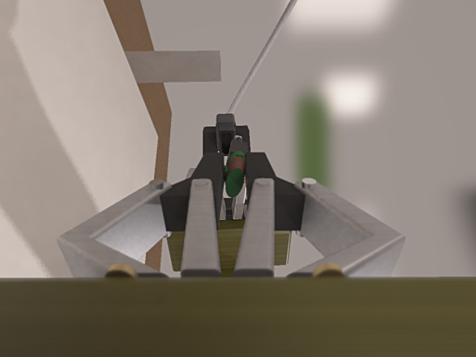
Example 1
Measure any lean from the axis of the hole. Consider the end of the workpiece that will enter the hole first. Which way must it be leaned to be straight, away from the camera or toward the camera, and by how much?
Toward the camera, 3.6°
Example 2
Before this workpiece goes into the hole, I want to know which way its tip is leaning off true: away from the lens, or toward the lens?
Away from the lens
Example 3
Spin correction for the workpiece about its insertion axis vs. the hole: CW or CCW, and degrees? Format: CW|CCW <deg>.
CCW 14.2
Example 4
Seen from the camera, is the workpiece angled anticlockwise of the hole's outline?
No
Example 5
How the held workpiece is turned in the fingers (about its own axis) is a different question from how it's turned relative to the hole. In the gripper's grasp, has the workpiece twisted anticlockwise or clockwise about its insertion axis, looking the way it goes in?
Clockwise
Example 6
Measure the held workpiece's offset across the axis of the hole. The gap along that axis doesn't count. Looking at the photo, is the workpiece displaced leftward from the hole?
No
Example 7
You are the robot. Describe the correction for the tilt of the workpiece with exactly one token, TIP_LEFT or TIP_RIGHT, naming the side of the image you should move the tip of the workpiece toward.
TIP_LEFT
